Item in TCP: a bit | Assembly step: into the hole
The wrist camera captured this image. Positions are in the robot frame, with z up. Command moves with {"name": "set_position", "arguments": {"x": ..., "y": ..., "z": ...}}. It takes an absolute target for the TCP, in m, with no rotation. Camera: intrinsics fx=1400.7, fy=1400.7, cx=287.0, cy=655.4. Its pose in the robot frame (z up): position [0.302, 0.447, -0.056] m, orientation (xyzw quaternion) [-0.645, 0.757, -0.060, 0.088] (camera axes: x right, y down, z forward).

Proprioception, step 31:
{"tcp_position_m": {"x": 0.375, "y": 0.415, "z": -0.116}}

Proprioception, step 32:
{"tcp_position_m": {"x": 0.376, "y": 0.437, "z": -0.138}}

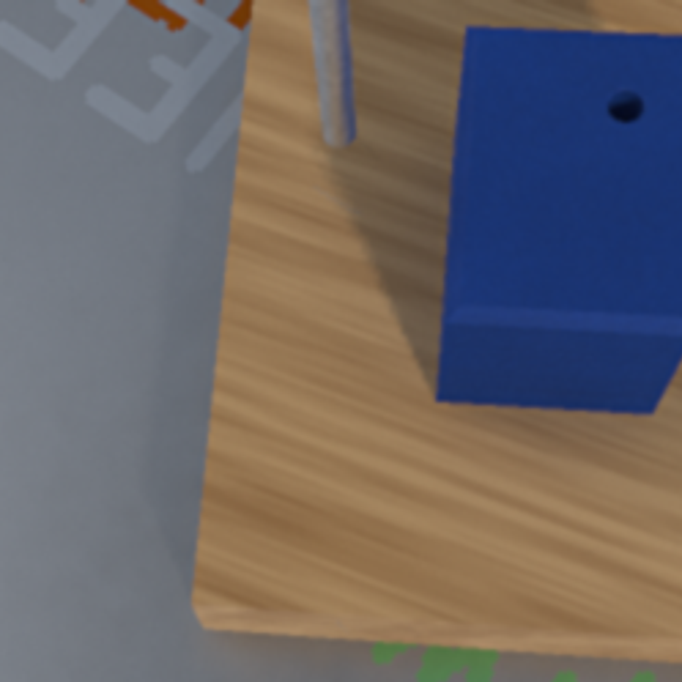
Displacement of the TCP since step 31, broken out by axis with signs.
{"x": 0.001, "y": 0.022, "z": -0.022}
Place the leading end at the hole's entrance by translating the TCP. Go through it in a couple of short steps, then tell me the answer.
Now at {"x": 0.376, "y": 0.437, "z": -0.138}
Move by {"x": 0.002, "y": -0.028, "z": -0.006}
x: 0.376 + 0.002 = 0.378
y: 0.437 - 0.028 = 0.409
z: -0.138 - 0.006 = -0.144
Final answer: {"name": "set_position", "arguments": {"x": 0.378, "y": 0.409, "z": -0.144}}
